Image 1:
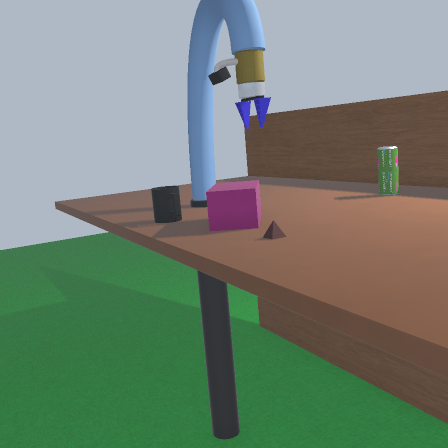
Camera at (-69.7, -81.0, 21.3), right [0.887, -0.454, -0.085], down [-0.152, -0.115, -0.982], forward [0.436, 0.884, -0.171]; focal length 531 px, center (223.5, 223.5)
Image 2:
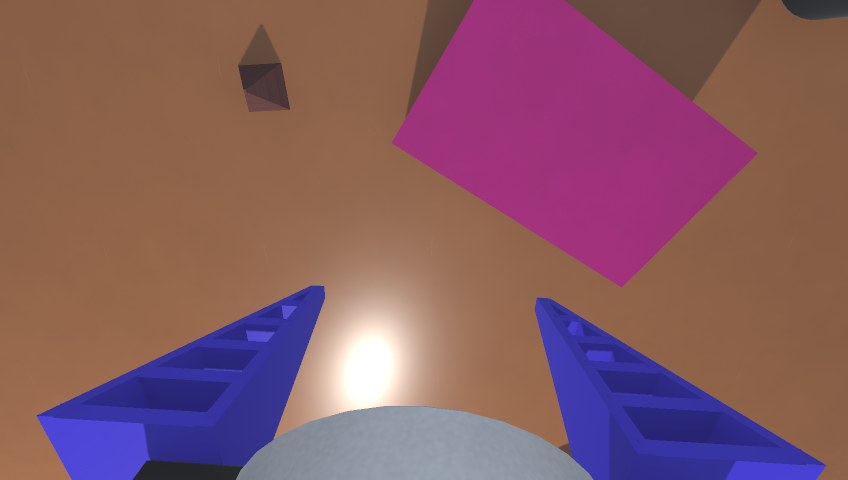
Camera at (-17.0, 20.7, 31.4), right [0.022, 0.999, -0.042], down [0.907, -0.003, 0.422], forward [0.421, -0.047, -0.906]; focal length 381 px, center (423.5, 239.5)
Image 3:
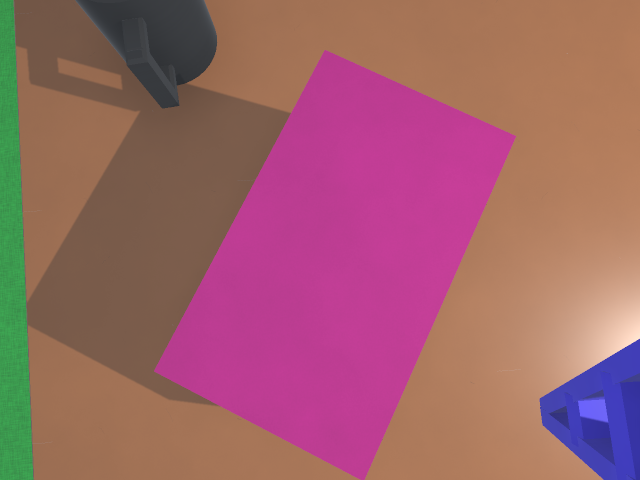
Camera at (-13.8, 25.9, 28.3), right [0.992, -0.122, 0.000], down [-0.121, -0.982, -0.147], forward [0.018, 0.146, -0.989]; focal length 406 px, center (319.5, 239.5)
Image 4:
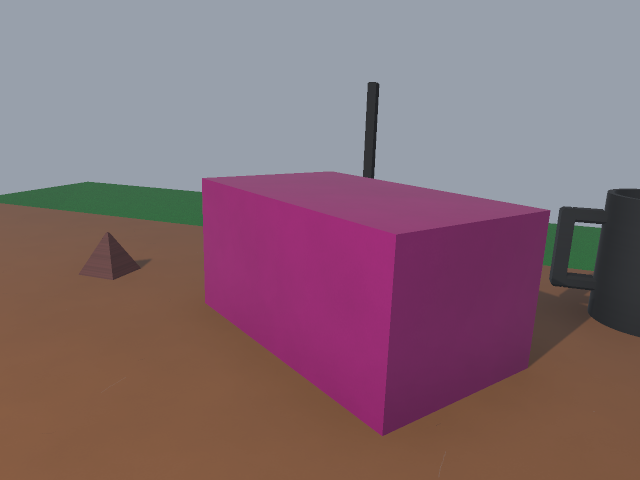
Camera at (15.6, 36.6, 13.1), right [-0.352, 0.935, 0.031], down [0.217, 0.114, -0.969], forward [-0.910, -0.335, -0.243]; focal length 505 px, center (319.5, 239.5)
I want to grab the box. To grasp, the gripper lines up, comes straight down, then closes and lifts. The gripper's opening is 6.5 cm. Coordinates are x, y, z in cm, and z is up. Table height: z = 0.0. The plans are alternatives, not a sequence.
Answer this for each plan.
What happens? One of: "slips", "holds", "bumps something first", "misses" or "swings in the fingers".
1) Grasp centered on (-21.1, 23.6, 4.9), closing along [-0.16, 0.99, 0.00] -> slips
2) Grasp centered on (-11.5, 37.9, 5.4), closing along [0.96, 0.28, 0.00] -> slips
